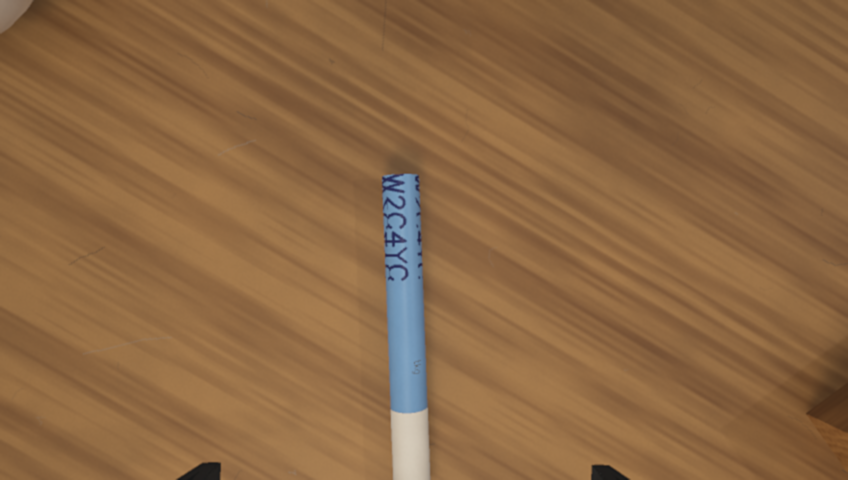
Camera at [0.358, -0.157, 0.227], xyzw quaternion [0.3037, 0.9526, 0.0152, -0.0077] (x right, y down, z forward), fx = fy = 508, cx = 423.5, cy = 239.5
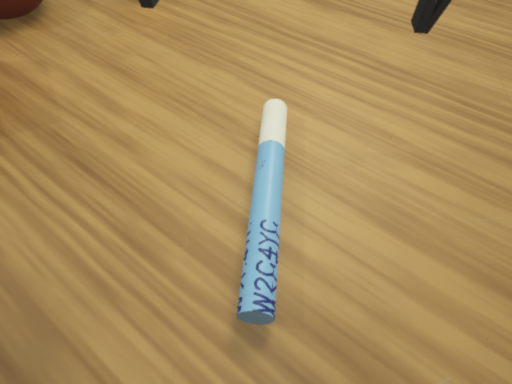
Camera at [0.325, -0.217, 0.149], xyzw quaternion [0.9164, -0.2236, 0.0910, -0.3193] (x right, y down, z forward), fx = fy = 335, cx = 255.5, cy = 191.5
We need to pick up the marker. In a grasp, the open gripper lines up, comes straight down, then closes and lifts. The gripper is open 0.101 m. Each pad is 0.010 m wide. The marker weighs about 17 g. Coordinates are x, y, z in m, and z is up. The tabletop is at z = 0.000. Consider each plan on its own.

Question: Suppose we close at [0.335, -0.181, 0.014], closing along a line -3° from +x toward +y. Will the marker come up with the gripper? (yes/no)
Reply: no

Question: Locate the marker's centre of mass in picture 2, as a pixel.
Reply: [267, 188]

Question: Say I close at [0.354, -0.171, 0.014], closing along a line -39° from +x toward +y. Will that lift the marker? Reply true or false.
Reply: false

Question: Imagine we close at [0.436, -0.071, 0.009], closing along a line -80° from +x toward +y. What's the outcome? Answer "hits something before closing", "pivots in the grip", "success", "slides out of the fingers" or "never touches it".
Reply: slides out of the fingers

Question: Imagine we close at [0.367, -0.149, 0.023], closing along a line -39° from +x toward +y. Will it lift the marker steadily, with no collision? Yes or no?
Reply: No

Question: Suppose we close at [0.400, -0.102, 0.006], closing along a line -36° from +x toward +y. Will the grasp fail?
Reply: No

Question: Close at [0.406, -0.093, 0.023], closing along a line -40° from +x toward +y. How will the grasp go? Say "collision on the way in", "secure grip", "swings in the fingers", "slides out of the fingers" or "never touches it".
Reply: never touches it

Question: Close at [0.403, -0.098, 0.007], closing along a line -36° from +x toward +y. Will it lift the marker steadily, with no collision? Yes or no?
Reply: Yes

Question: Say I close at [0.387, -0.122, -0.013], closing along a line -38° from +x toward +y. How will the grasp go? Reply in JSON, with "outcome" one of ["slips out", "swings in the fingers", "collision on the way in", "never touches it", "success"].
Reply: {"outcome": "collision on the way in"}
